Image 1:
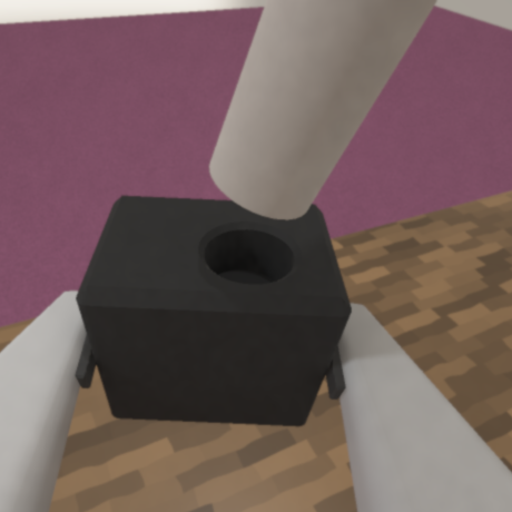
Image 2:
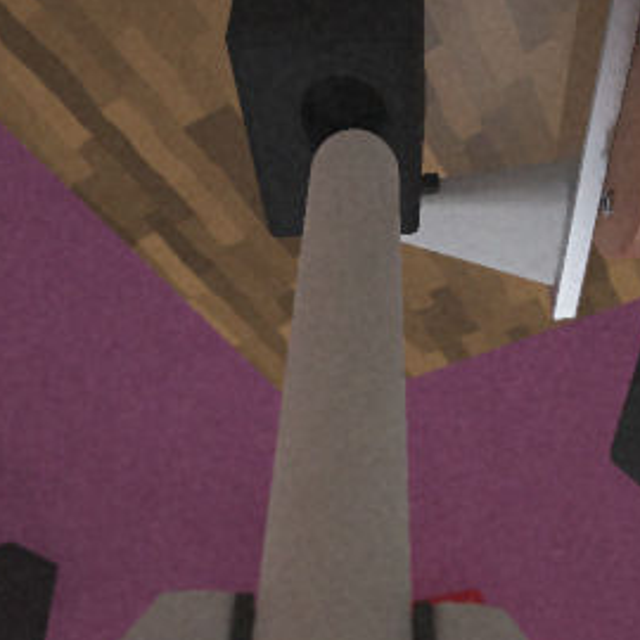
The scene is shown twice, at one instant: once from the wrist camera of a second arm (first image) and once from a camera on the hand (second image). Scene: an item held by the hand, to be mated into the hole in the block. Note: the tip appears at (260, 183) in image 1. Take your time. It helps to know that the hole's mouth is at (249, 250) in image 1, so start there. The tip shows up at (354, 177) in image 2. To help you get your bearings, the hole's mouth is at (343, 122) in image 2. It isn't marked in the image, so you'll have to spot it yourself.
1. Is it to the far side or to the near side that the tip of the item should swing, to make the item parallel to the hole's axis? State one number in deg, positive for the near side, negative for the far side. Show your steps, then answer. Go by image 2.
If it were straight, the item would be seen about 40° from end-on
It's seen about 23° from end-on
Its back end leans 40 - 23 = 17° to the near side, so its tip points to the far side
Final answer: +17

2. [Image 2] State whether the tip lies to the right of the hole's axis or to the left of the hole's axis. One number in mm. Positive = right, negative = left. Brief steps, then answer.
Tip at (354, 177), hole at (343, 122)
Gap along the axis ≈ 14.1 mm
Pushed straight in, it lands at (359, 121)
Its miss has a component of 16.3 px right
Scale that way ≈ 5.45 px/mm
Offset = 16.3 / 5.45 = 3.0 mm
Final answer: +3.0

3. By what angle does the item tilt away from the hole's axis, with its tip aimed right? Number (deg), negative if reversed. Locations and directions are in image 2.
-1

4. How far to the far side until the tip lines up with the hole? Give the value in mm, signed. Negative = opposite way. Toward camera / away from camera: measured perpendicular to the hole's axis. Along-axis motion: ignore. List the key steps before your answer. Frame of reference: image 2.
Image 2: tip at (354, 177), hole at (343, 122)
Image 1: tip at (260, 183), hole at (249, 250)
Let g be the gap along the axis, d the offset away from image 2's camera, and s the offset to the right in image 2
s ≈ 3.0 mm
In image 2 it looks 8.0 mm out along the axis: 0.61 g + 0.79 d - 0.01 s = 8.0
In image 1 it looks 9.6 mm out along the axis: 0.81 g + 0.05 d - 0.58 s = 9.6
Solving: g = 14.0 mm, d = -0.7 mm
Final answer: +0.7
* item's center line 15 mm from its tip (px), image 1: (313, 73)
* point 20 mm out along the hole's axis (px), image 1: (264, 132)
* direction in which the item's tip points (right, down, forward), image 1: [-0.32, 0.59, 0.74]
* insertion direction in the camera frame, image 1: [-0.03, 0.69, 0.73]
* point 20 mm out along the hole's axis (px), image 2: (335, 202)
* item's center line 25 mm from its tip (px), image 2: (351, 246)
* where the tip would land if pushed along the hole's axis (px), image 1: (250, 260)

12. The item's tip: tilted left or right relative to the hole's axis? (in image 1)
left

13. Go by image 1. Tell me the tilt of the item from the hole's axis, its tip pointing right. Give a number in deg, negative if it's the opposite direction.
-17

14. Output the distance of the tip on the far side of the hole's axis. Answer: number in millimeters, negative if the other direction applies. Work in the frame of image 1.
-3.0
